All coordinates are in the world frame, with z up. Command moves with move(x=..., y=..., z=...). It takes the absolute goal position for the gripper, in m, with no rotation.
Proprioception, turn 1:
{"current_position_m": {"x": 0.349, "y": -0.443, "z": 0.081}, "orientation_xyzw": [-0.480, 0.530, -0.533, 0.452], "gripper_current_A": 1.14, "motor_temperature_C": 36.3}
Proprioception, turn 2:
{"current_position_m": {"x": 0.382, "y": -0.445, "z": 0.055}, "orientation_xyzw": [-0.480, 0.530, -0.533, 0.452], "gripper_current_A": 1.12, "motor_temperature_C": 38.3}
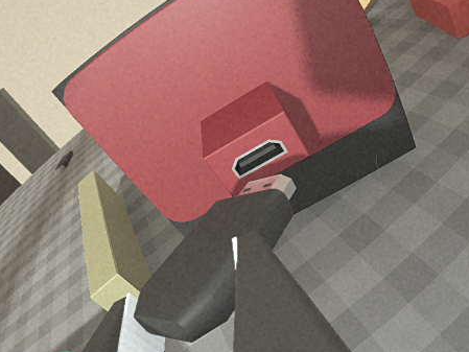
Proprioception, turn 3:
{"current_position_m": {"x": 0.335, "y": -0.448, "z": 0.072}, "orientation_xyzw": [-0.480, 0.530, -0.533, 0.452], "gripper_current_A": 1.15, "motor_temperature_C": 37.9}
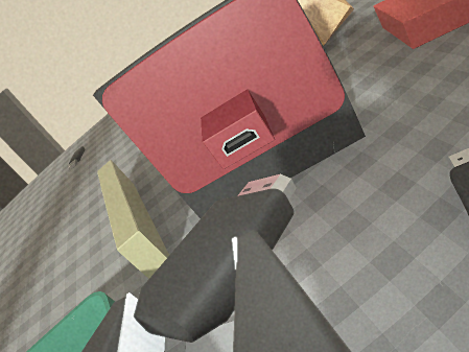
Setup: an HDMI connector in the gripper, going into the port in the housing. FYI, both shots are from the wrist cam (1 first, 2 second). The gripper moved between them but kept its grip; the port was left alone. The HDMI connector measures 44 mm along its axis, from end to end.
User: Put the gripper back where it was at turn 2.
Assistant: move(x=0.382, y=-0.445, z=0.055)
